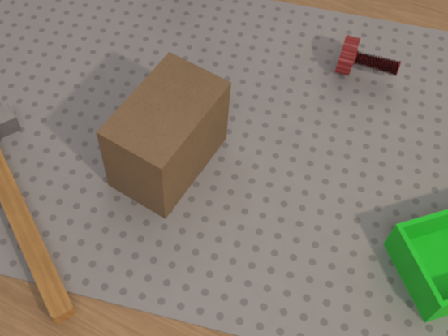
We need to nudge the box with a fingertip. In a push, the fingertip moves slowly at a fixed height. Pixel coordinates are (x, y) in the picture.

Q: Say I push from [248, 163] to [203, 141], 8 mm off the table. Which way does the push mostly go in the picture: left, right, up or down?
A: left

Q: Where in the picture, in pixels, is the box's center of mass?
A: [167, 135]

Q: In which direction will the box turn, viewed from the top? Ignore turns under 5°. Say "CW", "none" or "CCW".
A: CCW
